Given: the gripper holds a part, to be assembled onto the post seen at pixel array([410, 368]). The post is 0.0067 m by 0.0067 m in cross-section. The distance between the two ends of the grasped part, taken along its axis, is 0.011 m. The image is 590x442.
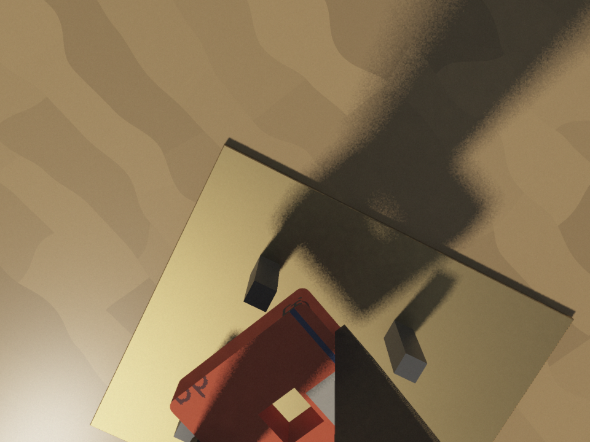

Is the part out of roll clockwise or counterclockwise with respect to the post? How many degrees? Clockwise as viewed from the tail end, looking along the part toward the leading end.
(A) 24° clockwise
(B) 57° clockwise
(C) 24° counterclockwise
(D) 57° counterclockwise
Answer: A

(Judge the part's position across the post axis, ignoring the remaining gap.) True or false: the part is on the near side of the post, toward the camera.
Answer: True

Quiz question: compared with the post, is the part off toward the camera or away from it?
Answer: Toward it

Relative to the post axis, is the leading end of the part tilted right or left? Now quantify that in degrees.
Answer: 0°

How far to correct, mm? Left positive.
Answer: -31 mm

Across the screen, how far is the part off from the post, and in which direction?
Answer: 31 mm to the left

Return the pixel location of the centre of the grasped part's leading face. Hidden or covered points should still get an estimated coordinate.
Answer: (292, 394)

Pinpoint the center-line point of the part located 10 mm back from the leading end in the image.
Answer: (291, 416)

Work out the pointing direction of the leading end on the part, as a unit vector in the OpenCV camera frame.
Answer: [0.02, -0.24, 0.97]

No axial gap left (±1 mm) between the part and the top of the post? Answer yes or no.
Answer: no

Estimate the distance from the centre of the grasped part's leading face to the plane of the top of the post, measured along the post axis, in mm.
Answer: 18 mm

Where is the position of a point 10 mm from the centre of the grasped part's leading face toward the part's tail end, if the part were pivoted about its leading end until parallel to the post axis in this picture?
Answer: (291, 416)

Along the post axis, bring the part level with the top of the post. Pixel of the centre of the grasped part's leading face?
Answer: (293, 361)

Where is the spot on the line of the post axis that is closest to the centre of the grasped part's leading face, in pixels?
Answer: (422, 402)
